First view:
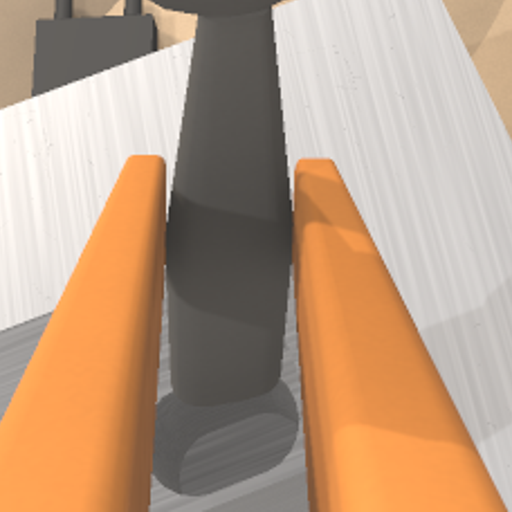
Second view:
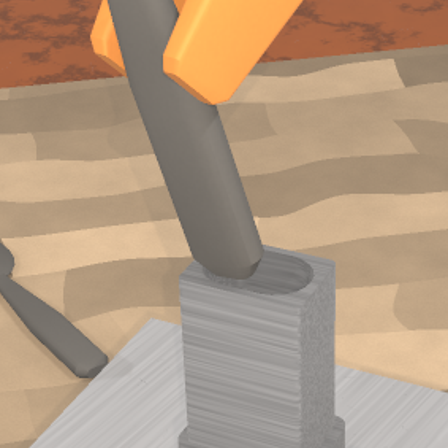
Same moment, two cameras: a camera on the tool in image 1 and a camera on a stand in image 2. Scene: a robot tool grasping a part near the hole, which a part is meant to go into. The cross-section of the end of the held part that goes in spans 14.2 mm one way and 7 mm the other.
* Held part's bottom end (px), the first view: (225, 387)
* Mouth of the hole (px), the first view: (220, 429)
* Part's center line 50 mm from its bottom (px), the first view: (230, 181)
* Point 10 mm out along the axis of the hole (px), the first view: (211, 416)
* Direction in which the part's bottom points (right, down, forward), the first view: [0.01, 0.68, 0.74]
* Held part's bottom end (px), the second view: (234, 270)
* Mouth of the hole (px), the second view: (257, 270)
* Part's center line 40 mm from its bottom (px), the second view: (165, 75)
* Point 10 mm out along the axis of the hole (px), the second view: (255, 220)
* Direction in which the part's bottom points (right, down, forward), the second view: [0.28, 0.77, 0.58]
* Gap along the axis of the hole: 1.8 mm
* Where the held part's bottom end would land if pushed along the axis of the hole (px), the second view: (234, 279)
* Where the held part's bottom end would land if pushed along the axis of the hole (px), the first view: (226, 390)

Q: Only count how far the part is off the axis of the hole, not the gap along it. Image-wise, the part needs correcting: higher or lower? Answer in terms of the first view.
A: Lower

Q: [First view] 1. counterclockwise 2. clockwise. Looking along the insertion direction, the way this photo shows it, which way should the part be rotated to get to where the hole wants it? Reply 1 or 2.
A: 1

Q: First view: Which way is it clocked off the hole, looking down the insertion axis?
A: Clockwise

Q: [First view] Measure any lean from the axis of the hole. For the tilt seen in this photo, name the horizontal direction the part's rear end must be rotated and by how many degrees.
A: Left, 7°

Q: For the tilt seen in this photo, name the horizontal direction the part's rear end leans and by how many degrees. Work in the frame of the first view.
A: Right, 7°

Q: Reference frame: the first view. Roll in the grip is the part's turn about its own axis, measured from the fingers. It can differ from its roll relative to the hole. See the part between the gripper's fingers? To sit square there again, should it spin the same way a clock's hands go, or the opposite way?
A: It should spin the same way as a clock's hands, by 12°.

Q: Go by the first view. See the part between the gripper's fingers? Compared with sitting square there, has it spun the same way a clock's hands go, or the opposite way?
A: It has spun the opposite way to a clock's hands, by 12°.

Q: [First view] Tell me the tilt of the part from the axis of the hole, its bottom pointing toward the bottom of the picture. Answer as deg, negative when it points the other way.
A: 13

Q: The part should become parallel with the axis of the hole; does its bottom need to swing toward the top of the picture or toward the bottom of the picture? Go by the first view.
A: Up

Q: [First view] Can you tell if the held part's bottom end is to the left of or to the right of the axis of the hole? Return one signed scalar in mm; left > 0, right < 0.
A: -0.9
